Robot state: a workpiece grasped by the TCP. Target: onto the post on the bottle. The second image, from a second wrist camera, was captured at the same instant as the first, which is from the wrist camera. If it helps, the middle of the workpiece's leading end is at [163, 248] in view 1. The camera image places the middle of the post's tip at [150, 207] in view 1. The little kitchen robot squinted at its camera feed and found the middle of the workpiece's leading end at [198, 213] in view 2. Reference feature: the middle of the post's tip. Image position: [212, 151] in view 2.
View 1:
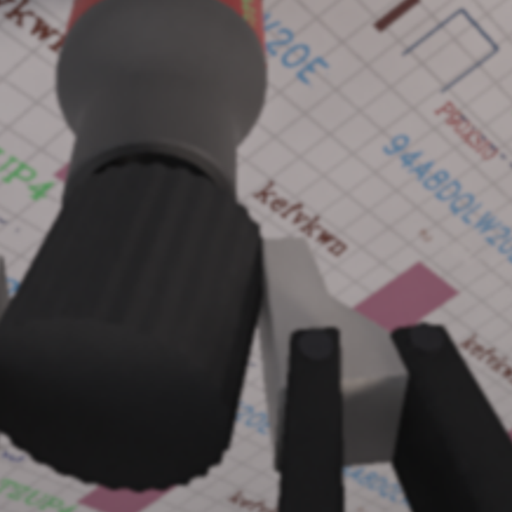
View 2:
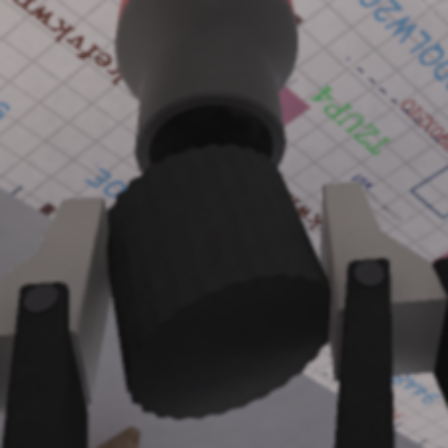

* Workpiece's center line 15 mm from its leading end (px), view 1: [135, 323]
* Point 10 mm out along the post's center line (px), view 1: [145, 250]
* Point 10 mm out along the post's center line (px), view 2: [213, 188]
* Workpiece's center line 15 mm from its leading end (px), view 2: [216, 277]
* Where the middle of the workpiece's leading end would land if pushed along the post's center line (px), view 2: [197, 165]
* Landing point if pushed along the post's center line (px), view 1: [167, 192]
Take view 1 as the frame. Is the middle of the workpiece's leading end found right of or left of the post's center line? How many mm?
2.8 mm right
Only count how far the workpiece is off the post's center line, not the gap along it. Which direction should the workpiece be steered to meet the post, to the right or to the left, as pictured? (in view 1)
It should be steered to the left.
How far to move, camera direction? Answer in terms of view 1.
3.7 mm away from the camera.
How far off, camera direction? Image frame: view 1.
3.7 mm too close to the camera.
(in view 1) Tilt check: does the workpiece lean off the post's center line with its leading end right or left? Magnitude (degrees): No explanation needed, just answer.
12° right
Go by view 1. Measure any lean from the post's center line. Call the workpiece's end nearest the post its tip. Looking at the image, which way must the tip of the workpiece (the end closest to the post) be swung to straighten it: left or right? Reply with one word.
left
